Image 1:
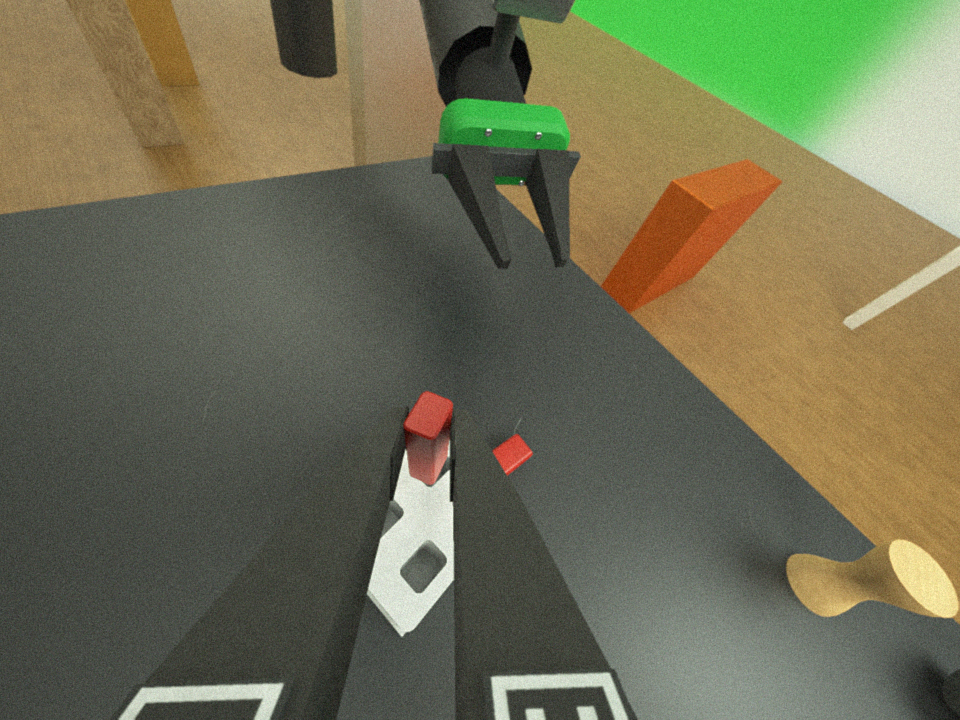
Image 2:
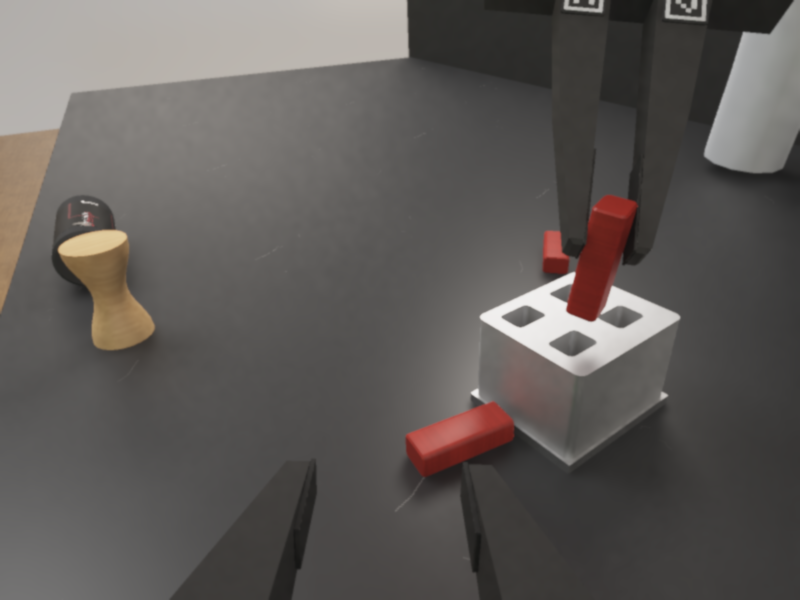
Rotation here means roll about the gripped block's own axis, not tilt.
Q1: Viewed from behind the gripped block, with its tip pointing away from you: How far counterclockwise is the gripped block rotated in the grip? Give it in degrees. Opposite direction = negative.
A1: -23

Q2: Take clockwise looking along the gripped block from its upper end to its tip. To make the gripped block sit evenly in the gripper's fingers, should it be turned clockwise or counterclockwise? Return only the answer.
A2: counterclockwise

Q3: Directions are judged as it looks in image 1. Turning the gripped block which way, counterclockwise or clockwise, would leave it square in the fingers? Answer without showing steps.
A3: counterclockwise

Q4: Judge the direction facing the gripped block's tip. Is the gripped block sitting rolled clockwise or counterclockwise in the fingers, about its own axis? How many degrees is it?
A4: counterclockwise, 23 deg

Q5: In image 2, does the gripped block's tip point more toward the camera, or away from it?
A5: away
